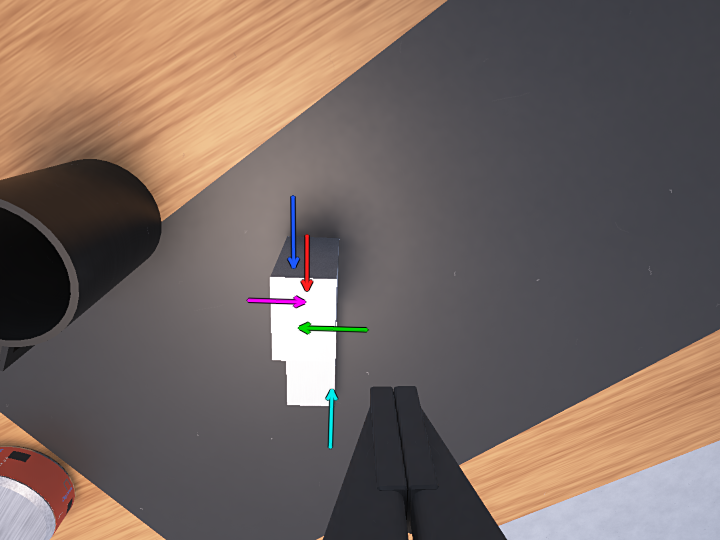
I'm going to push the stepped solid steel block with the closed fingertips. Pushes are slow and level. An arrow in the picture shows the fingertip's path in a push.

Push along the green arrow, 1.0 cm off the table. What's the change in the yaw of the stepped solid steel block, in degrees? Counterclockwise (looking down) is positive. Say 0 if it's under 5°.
-32

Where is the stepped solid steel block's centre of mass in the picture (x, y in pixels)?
[309, 310]
